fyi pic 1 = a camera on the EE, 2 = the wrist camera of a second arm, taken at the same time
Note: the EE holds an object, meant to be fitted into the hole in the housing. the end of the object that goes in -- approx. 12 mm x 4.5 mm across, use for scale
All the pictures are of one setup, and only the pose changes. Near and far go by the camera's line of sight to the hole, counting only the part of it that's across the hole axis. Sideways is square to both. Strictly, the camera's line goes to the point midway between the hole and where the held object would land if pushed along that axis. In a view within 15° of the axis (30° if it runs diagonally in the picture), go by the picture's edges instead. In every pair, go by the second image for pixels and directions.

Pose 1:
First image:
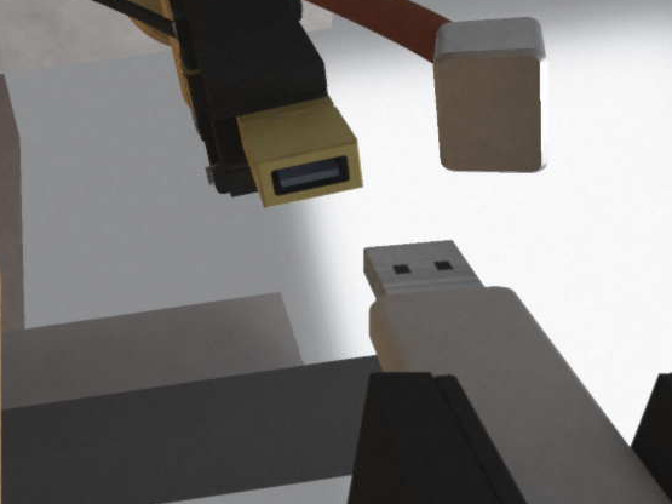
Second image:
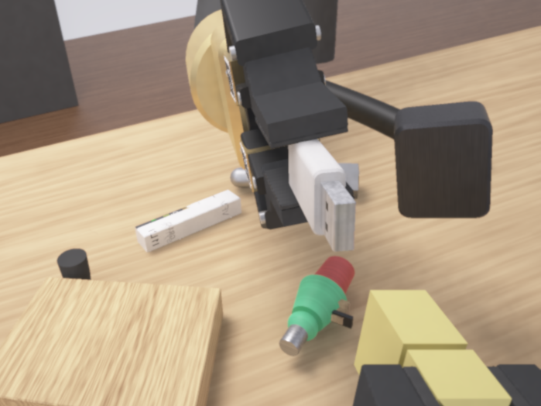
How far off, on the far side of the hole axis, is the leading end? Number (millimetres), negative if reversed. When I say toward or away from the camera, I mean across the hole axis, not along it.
-6.9
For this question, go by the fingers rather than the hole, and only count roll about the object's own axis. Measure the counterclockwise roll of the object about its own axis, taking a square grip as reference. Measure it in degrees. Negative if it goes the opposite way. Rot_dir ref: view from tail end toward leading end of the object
7
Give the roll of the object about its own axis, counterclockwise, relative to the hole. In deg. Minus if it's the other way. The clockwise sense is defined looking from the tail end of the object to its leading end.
-6
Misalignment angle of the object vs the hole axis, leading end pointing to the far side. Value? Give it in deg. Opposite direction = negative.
-3
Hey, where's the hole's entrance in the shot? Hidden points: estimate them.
x=387, y=327
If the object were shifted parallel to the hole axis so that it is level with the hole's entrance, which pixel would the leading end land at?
x=388, y=292

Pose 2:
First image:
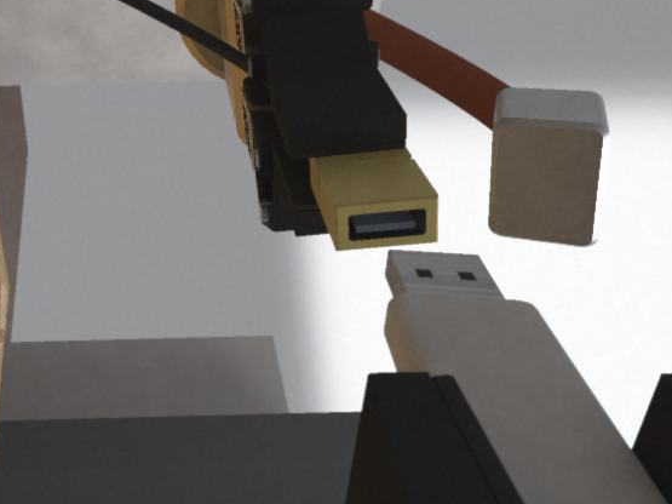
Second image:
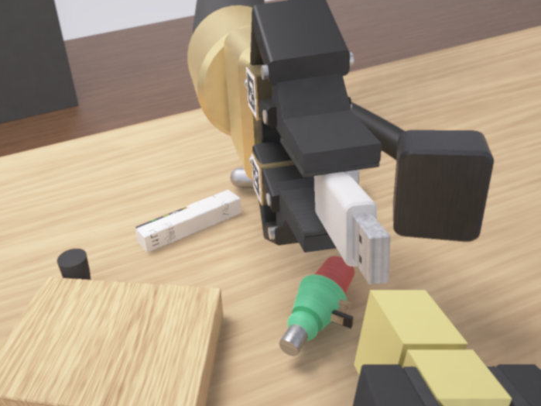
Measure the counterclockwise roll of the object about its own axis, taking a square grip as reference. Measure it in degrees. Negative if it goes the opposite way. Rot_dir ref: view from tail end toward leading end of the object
0
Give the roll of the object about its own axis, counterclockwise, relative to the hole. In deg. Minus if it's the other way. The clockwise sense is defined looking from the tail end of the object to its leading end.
-8
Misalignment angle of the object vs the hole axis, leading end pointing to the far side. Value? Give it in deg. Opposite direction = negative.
-4
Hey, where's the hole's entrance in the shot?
x=387, y=327
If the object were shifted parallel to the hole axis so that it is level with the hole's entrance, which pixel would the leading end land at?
x=427, y=327

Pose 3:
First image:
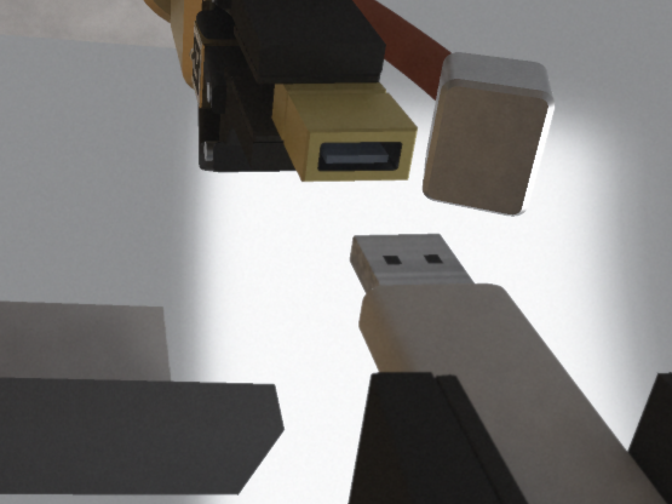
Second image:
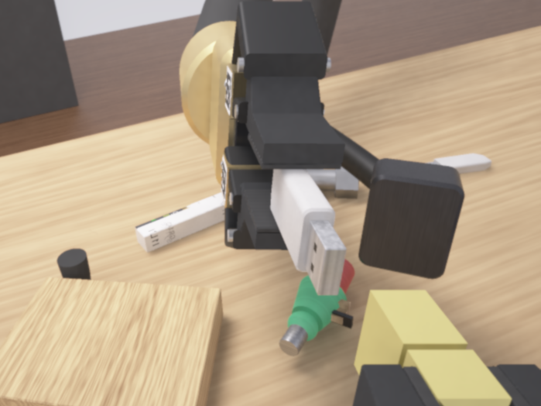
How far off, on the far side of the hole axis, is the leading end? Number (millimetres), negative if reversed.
-2.6
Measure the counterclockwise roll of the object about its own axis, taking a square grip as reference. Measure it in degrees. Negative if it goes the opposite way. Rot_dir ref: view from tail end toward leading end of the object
0
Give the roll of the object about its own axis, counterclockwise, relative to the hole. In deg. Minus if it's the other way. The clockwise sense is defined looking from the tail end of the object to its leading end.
0
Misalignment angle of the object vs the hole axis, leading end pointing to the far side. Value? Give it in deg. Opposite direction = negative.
1
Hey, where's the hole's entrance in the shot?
x=387, y=327
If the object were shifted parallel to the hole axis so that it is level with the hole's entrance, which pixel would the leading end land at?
x=360, y=326

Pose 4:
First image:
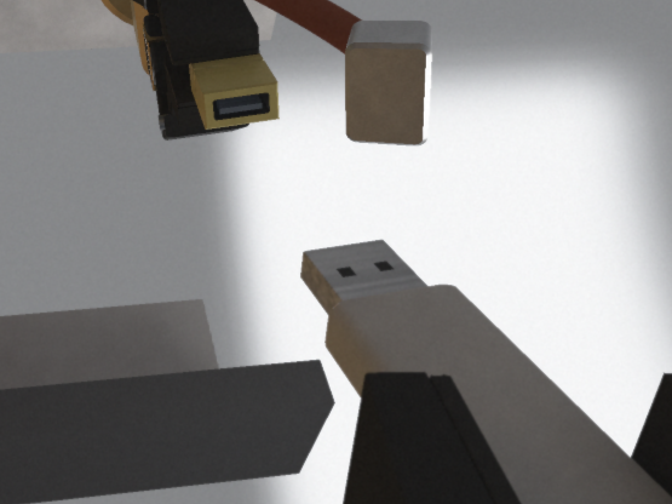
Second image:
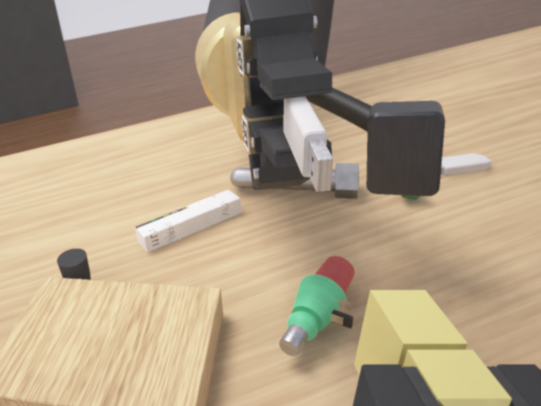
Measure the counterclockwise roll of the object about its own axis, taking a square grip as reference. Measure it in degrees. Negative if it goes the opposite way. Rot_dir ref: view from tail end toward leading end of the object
0
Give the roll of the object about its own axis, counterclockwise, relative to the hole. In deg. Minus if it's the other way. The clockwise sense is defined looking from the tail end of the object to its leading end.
-7
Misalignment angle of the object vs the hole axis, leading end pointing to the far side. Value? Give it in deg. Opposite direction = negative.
8
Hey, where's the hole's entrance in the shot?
x=387, y=327
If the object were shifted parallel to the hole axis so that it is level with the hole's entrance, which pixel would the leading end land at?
x=436, y=324

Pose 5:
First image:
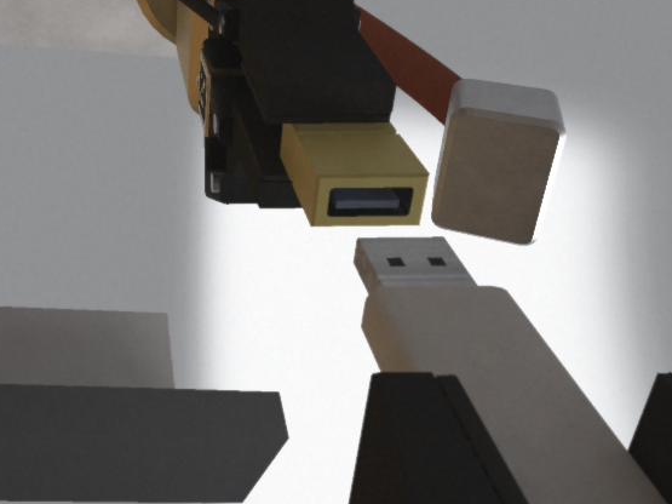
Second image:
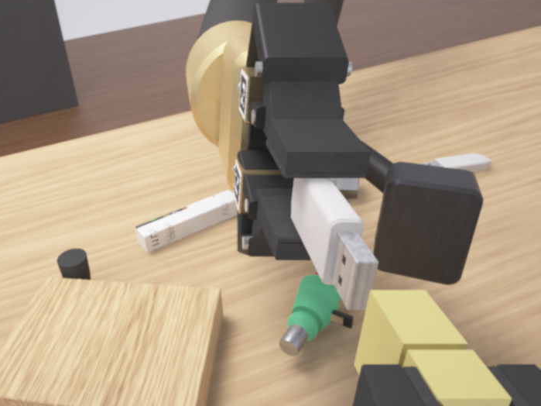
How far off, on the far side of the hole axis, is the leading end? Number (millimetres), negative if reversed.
0.0
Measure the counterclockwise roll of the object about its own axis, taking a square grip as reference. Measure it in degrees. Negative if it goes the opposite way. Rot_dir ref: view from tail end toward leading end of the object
0
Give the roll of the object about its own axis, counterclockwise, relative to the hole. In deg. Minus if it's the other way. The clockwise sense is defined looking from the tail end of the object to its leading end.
0
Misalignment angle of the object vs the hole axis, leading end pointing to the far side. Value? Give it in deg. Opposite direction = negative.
0
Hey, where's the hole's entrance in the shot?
x=387, y=327
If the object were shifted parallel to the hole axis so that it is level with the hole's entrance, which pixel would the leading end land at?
x=387, y=327

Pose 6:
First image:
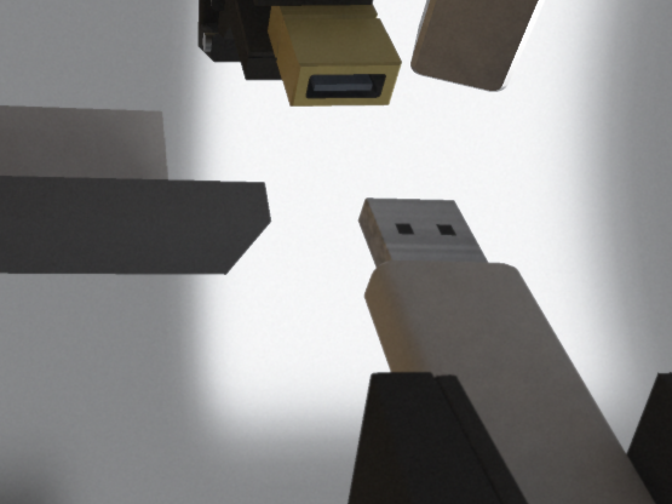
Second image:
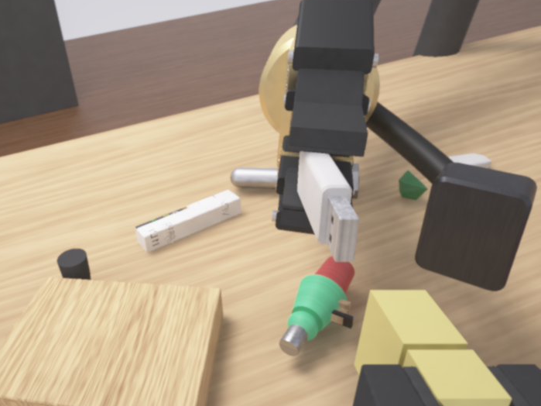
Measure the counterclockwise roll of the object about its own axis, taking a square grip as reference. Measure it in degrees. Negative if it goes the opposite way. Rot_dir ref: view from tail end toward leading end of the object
-3
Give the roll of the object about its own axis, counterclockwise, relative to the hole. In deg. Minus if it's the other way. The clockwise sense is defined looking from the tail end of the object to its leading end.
-3
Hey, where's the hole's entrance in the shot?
x=387, y=327
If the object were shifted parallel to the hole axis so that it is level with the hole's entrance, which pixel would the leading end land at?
x=403, y=327
